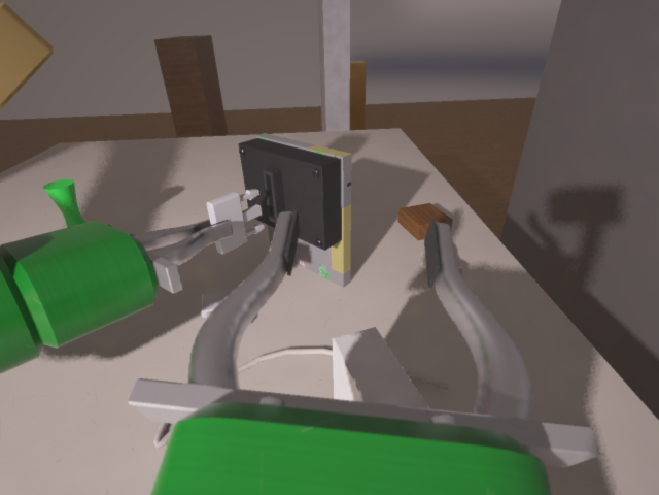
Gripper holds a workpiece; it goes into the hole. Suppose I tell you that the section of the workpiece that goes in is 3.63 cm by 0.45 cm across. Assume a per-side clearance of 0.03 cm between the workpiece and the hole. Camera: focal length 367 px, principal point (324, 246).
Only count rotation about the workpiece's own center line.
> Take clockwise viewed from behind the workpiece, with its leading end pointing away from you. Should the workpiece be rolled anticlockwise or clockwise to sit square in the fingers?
Anticlockwise
